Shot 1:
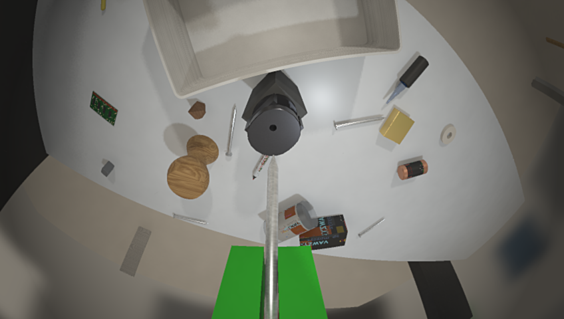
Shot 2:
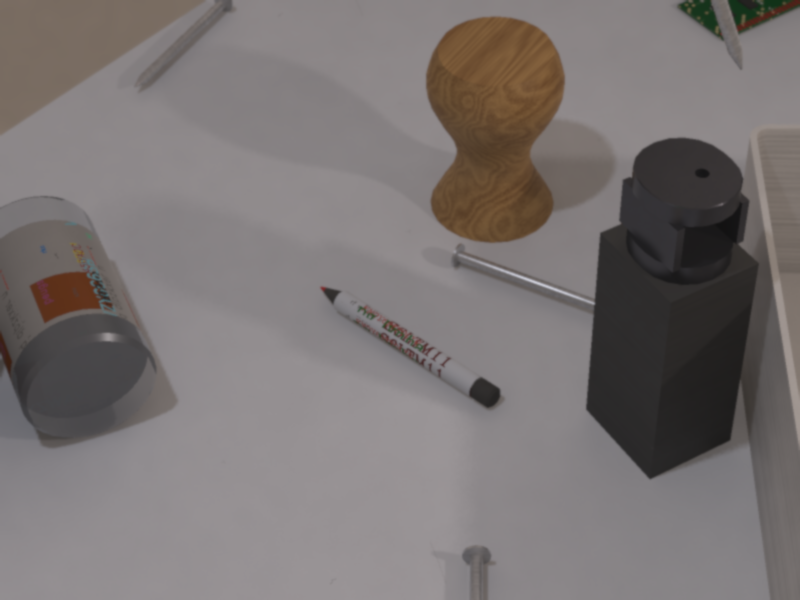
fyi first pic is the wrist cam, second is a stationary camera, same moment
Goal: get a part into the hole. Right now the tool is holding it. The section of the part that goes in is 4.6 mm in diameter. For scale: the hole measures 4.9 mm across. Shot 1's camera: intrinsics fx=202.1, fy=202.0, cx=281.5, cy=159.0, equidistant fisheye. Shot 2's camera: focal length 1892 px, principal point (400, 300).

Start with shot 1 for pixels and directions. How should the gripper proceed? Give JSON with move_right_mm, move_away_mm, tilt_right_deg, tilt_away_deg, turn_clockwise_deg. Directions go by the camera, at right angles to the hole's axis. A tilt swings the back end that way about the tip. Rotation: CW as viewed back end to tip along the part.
{"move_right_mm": -0.6, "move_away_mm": 8.0, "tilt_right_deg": 0, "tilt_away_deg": -22, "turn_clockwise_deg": 0}
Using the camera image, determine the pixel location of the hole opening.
(273, 127)
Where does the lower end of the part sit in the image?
(273, 155)
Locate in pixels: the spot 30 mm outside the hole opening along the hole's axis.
(272, 152)
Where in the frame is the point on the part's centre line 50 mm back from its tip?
(271, 273)
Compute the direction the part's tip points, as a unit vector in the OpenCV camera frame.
[0.00, -0.84, 0.55]
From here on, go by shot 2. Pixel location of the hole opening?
(702, 173)
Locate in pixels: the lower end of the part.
(741, 69)
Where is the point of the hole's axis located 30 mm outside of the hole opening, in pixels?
(711, 100)
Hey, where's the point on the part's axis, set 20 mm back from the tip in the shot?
(723, 15)
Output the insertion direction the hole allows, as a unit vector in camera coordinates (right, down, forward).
[0.01, 0.72, 0.69]
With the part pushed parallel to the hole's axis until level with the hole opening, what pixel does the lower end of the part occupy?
(726, 178)
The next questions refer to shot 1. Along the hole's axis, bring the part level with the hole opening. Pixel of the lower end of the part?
(274, 116)
